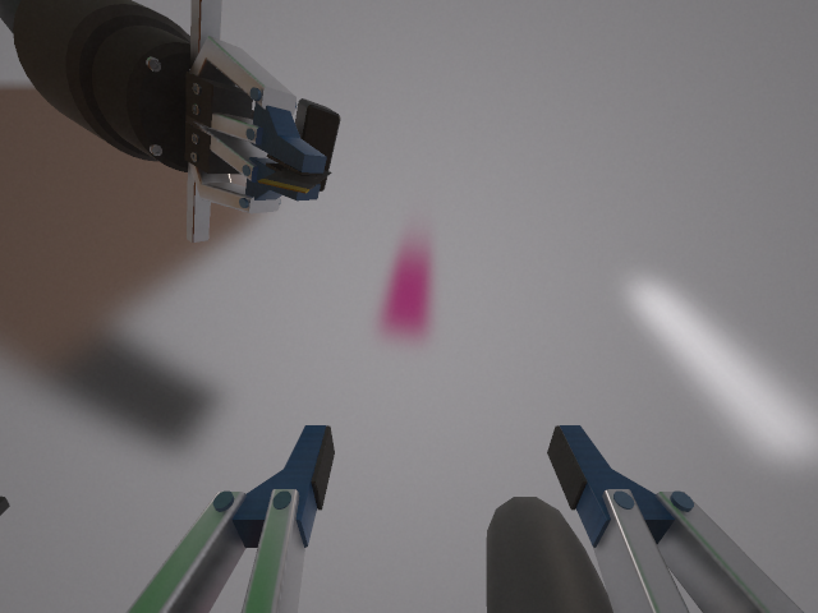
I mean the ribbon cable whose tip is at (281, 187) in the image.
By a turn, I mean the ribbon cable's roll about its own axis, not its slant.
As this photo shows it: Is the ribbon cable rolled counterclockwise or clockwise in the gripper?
Counterclockwise
